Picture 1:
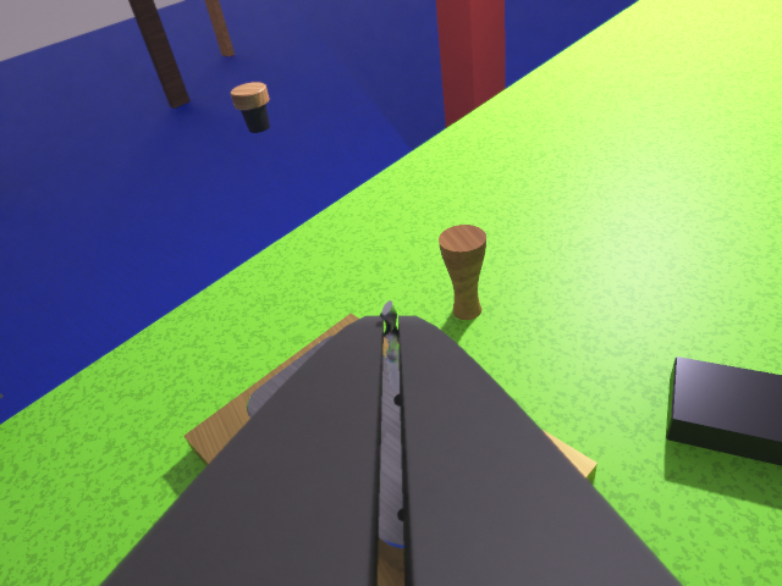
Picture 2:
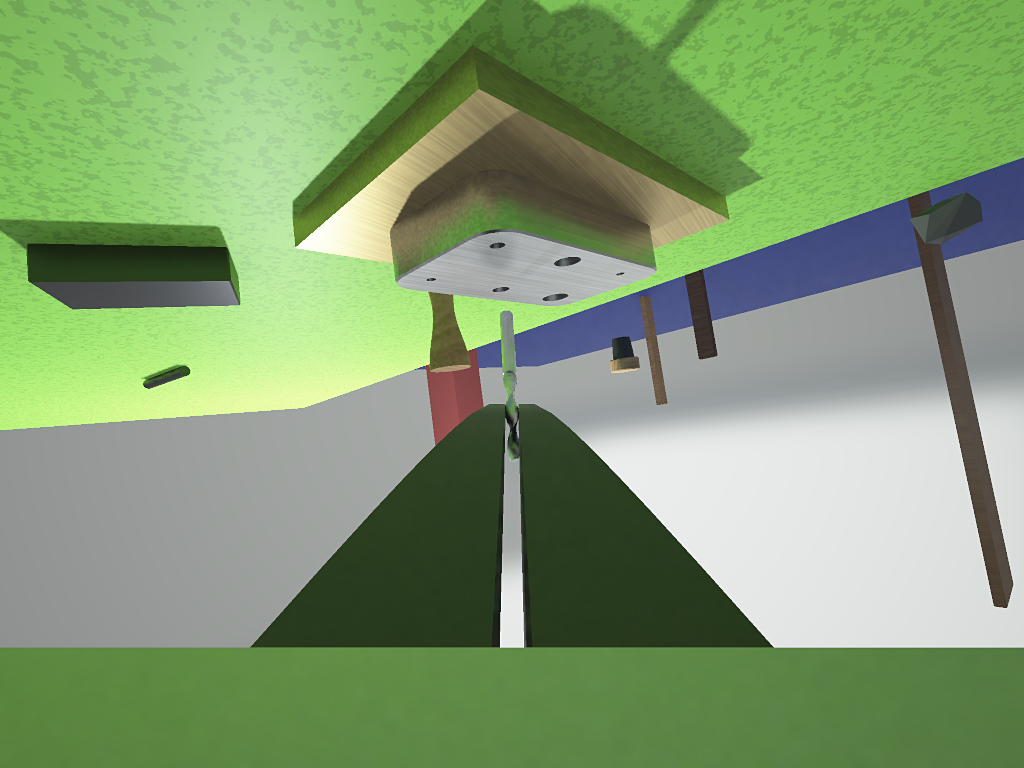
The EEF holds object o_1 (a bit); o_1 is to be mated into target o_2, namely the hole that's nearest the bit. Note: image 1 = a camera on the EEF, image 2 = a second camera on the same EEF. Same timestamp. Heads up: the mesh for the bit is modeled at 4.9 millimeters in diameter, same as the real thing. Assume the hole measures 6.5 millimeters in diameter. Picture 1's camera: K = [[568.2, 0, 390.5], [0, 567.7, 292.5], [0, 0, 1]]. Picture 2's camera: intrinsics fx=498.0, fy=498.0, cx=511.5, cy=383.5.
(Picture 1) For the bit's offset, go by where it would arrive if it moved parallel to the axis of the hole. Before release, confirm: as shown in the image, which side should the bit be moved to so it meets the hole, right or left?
Right
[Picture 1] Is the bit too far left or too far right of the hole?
left
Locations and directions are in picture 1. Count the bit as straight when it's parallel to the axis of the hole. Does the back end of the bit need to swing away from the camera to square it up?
Yes
